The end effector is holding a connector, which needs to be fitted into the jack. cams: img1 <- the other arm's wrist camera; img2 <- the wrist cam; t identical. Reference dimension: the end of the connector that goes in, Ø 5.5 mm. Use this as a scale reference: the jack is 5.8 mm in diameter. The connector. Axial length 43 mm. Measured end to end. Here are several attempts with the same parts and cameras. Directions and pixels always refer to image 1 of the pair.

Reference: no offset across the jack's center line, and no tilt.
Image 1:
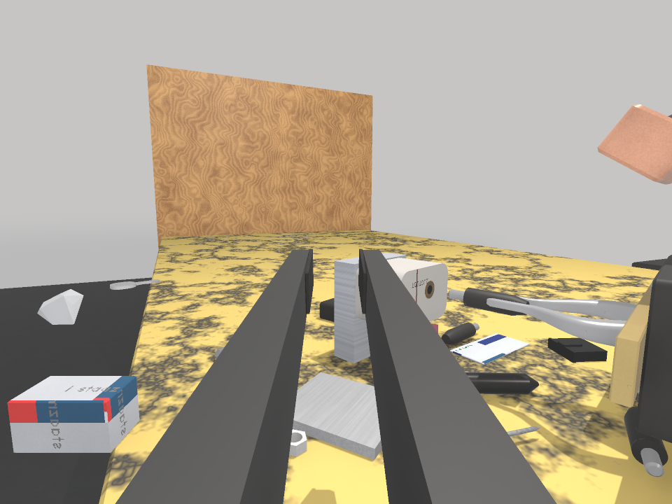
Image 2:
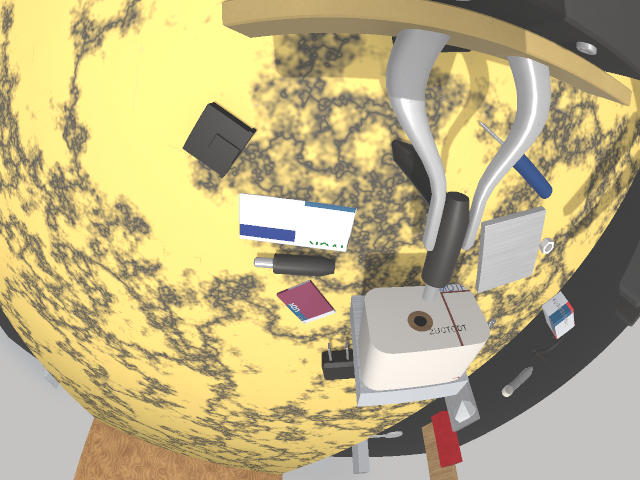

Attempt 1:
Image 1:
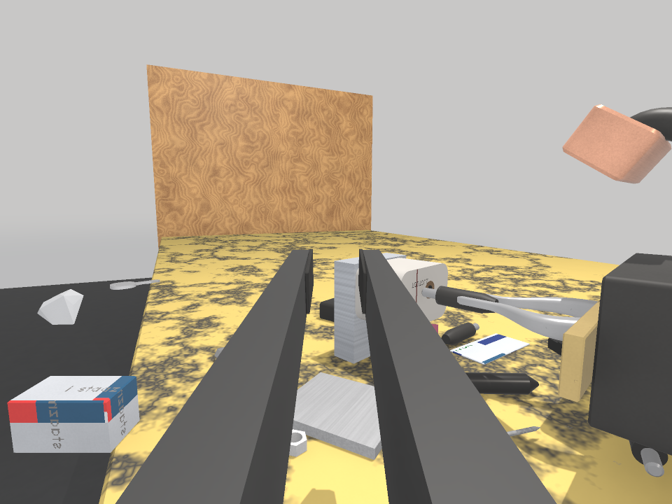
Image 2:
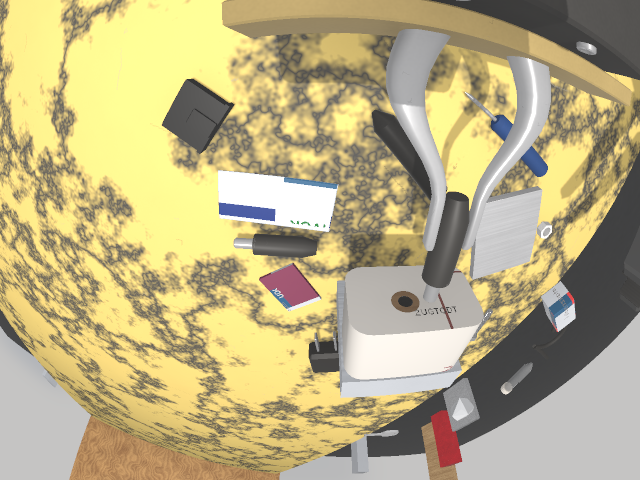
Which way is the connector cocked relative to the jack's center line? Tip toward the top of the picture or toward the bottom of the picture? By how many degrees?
0 degrees

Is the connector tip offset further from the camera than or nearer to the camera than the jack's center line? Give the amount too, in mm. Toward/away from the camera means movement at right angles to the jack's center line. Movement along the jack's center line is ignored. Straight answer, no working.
9 mm nearer

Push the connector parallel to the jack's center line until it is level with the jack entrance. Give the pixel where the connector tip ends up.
[421, 291]

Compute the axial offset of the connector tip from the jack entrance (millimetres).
1
